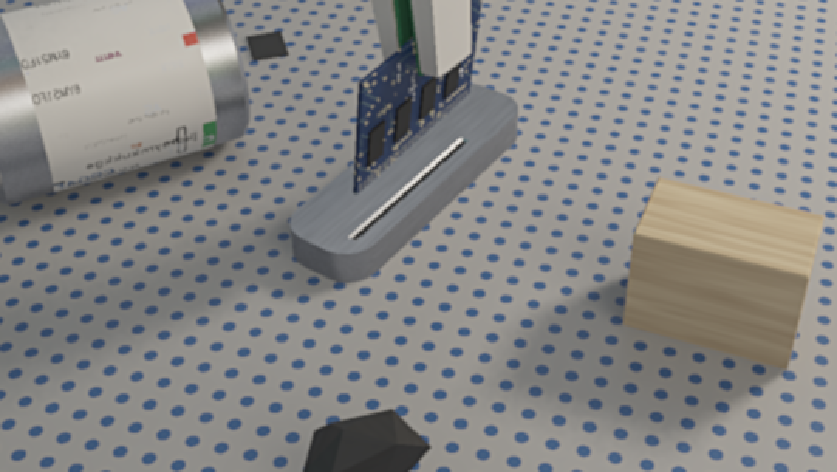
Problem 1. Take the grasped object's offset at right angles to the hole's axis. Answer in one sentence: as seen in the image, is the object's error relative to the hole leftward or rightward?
Its error is rightward.
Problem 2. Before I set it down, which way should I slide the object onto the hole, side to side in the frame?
Left
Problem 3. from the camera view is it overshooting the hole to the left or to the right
to the right
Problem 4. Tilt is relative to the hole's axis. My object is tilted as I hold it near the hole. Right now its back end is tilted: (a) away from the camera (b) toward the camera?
b
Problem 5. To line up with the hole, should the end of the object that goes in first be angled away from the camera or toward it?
toward
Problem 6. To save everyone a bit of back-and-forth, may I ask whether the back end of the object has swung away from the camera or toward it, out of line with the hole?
Toward
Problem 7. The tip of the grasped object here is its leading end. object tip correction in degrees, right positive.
5
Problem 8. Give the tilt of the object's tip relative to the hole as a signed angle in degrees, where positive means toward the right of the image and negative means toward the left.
-5°
